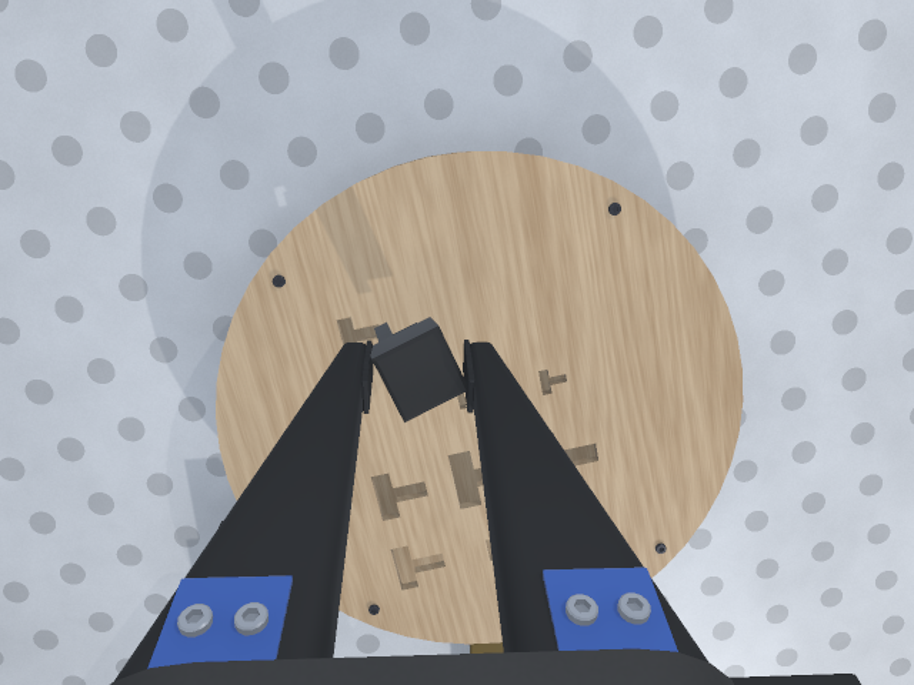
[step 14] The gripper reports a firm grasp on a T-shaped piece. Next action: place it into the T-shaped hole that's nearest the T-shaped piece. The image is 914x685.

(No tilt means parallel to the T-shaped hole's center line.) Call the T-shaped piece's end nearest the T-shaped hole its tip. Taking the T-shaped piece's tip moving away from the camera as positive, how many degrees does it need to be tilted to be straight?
-7°
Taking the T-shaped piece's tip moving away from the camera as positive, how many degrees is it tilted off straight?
7°
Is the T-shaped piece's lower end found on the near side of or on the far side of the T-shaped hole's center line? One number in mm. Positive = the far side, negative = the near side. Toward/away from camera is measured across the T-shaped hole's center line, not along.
-5.5
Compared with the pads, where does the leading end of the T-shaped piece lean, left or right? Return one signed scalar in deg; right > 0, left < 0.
-7
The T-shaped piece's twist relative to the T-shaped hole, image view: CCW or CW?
CCW
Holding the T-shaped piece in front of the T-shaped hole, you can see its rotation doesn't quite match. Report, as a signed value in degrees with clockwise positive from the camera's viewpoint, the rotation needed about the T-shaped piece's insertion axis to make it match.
+13 degrees
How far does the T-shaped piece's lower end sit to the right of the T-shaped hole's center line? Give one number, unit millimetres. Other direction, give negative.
+13.7
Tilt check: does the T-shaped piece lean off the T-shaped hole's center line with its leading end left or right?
left
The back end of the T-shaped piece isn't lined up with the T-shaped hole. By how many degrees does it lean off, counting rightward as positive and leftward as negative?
+5°
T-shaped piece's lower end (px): (401, 336)
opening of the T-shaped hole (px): (360, 334)
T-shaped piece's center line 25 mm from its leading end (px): (408, 351)
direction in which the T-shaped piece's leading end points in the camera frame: [-0.17, -0.18, 0.97]
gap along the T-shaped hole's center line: 11.5 mm
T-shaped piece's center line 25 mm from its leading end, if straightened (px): (398, 359)
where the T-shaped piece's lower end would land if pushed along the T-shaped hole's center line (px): (402, 328)
